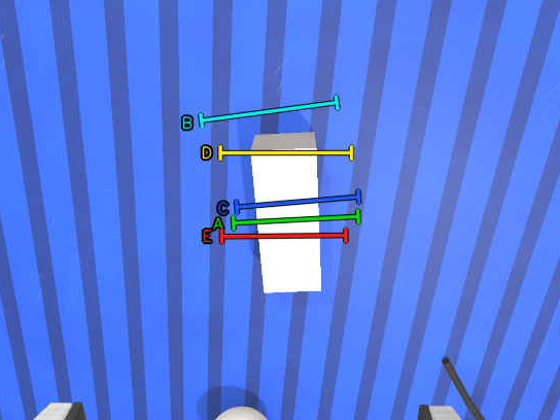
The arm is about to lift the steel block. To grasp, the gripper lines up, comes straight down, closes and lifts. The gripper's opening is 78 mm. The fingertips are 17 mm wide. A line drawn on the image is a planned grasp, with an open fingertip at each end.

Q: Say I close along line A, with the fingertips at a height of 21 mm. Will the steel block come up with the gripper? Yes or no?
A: Yes
